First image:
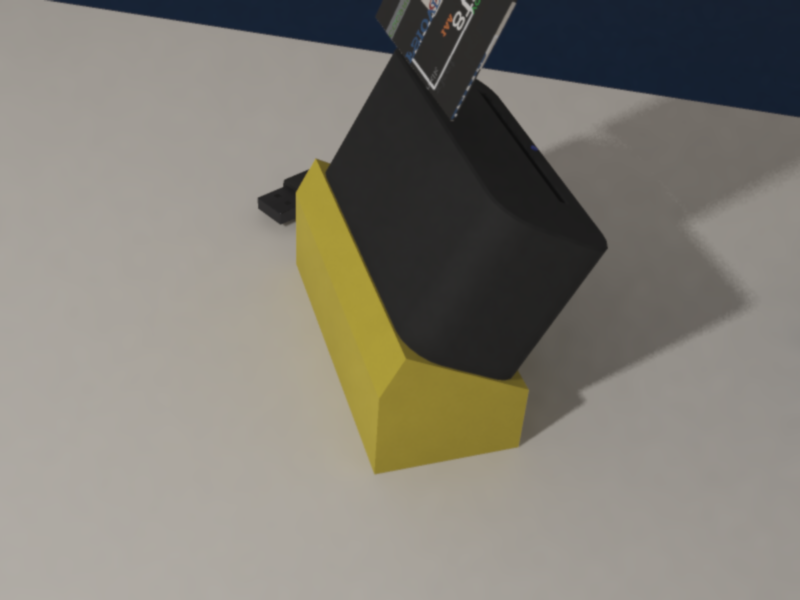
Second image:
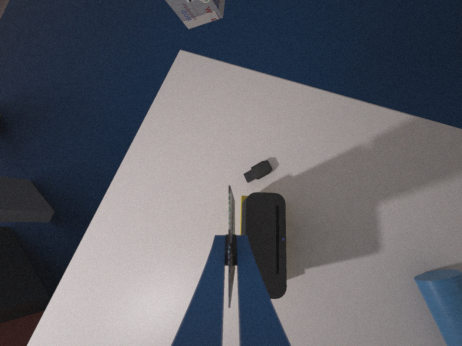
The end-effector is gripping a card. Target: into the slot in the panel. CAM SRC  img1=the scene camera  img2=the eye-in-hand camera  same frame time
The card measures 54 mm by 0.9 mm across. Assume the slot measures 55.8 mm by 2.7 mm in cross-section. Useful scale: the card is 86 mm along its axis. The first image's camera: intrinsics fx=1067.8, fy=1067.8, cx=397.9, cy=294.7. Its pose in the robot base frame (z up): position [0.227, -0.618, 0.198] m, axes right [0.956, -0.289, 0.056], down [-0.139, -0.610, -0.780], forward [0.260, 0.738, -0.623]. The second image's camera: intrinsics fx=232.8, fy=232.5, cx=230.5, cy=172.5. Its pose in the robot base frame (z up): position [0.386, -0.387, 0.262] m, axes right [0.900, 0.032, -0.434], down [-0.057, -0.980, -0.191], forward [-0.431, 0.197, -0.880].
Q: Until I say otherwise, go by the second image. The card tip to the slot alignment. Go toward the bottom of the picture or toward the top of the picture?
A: down
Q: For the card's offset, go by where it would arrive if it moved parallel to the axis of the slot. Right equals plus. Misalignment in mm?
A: -37 mm
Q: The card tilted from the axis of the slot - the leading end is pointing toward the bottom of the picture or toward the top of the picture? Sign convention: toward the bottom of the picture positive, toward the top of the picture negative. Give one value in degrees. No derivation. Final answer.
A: 1
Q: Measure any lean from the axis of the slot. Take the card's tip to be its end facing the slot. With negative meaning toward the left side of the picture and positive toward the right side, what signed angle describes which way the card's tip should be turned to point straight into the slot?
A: -4°
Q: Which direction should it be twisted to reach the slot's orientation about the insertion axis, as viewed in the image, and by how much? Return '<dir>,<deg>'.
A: clockwise,2
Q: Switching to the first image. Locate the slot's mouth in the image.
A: (520, 143)
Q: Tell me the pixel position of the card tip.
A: (411, 65)
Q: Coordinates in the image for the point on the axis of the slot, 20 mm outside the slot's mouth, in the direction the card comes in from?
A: (564, 77)
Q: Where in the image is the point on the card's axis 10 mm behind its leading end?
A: (429, 27)
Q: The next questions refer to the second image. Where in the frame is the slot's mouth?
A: (277, 238)
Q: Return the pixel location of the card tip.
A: (234, 234)
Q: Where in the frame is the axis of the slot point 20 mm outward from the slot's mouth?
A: (283, 241)
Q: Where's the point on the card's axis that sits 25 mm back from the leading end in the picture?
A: (233, 235)
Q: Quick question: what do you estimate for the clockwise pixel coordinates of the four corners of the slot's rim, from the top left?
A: (276, 205), (279, 205), (279, 274), (276, 273)
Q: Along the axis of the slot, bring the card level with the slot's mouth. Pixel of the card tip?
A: (234, 233)
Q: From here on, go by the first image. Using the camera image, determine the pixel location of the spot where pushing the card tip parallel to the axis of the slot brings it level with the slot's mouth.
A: (397, 88)
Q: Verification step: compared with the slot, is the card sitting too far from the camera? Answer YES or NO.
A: NO
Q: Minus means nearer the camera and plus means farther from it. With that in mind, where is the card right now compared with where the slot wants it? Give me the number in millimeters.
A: -17 mm
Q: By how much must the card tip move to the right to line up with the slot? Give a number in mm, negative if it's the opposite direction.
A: 33
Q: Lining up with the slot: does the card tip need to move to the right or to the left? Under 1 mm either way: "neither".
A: right
